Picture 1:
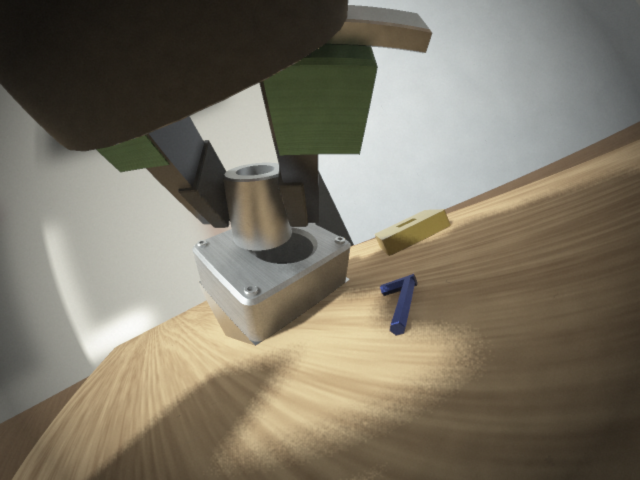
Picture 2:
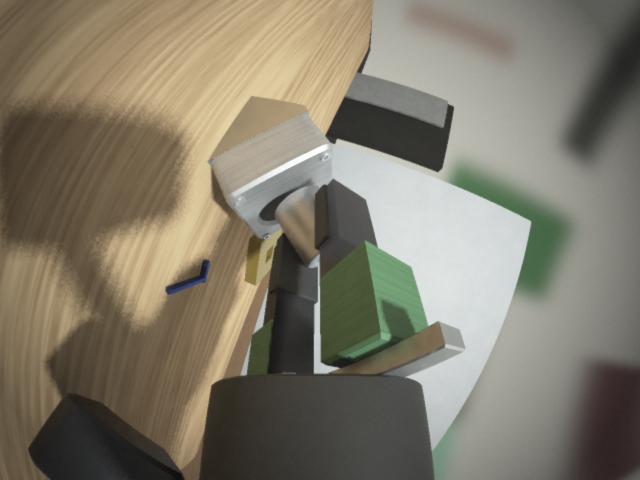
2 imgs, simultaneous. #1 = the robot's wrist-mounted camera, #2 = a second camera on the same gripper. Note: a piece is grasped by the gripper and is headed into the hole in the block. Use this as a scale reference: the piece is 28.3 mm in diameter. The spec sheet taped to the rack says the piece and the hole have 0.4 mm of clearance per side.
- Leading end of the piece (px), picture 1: [262, 234]
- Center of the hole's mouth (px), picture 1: [283, 243]
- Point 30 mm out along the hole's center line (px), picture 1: [282, 184]
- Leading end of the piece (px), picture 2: [298, 204]
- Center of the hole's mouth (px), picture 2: [284, 208]
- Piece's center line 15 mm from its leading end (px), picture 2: [313, 226]
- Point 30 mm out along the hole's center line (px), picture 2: [310, 253]
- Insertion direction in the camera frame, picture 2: [-0.50, -0.82, 0.28]
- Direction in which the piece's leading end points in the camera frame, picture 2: [-0.54, -0.79, 0.29]
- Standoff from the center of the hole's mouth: 5 mm
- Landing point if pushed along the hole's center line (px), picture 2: [293, 196]
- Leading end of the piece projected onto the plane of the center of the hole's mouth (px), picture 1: [263, 243]
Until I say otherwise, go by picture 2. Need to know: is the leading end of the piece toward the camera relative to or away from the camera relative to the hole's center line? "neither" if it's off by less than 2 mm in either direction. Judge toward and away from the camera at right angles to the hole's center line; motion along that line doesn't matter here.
Toward
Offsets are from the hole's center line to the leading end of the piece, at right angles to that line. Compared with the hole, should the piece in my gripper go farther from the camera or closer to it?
It should go farther from the camera.
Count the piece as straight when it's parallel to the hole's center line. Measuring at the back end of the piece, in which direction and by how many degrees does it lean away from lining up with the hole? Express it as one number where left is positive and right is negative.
-3°
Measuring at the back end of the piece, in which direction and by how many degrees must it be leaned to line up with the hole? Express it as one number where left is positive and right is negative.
+3°
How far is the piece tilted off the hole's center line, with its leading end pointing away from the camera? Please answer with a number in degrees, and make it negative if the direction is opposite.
+1
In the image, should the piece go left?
Yes
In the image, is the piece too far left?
No
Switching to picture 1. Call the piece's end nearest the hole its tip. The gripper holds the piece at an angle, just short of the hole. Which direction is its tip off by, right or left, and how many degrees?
Right, 3 degrees
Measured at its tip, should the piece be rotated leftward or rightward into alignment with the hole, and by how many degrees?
Leftward, 3°
